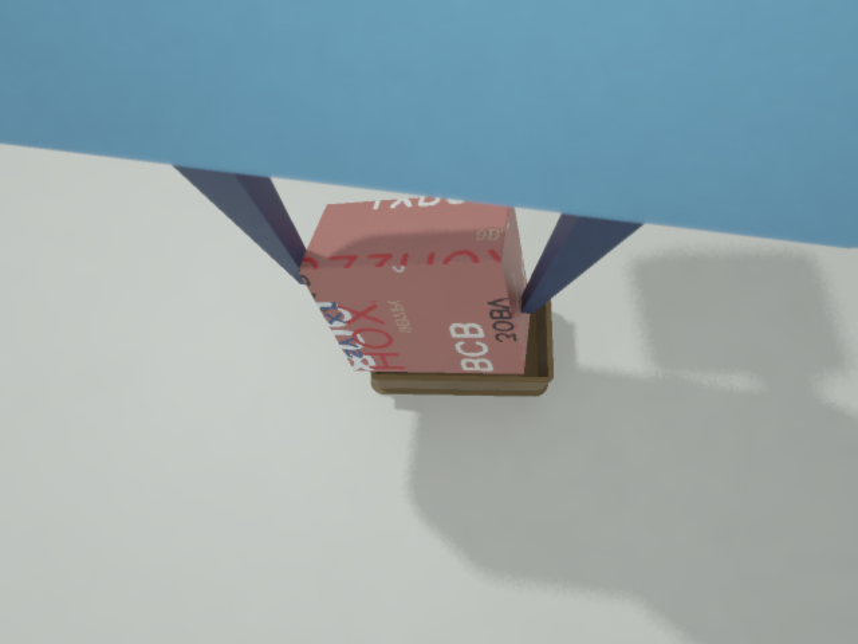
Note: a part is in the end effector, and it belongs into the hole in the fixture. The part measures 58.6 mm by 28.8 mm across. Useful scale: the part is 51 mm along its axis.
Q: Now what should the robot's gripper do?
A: Tilt the part's back end 13.5° right and 26.0° toward the bottom of the picture, pivoting on its leading end. Turn it 6.7° counterclockwise, as seen from its back end. Move the part 0.0076 m right and 0.0061 m toward the top of the picture. Then push it straight in.
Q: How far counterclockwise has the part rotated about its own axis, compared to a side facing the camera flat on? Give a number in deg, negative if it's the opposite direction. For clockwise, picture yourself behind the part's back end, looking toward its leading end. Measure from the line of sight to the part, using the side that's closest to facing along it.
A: -24.8
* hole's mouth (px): [462, 331]
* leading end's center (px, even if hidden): [442, 339]
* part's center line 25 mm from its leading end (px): [425, 290]
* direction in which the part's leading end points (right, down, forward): [0.23, 0.64, 0.73]
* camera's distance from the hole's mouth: 22.2 cm
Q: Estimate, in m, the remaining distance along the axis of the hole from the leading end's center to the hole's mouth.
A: Can't tell exactly when looking along the axis: probably 0.0060 to 0.0300 m. A side view would settle it.
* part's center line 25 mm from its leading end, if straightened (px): [444, 321]
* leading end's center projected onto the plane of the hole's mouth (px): [441, 347]
